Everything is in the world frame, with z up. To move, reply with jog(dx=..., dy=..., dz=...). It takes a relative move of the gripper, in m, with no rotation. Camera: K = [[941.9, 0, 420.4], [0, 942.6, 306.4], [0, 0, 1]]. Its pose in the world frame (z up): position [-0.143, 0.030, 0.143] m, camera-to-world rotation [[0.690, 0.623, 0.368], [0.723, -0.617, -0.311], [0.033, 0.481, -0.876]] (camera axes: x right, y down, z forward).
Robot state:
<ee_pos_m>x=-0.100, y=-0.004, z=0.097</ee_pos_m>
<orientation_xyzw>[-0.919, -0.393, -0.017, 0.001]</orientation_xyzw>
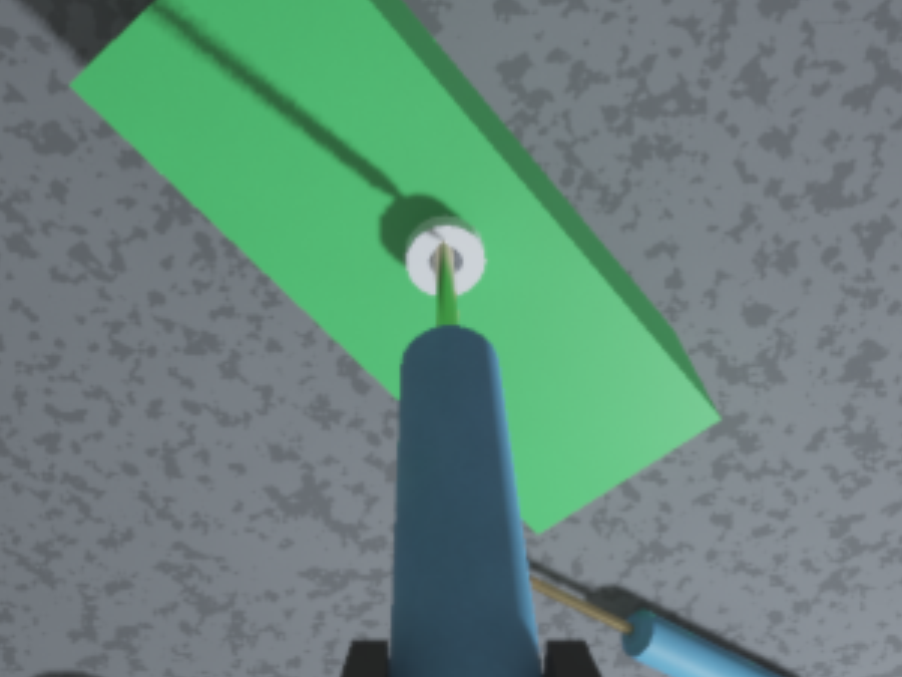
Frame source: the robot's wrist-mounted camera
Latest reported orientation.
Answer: [-0.919, -0.393, -0.017, 0.001]

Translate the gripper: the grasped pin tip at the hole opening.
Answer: jog(dx=0.003, dy=-0.002, dz=0.000)
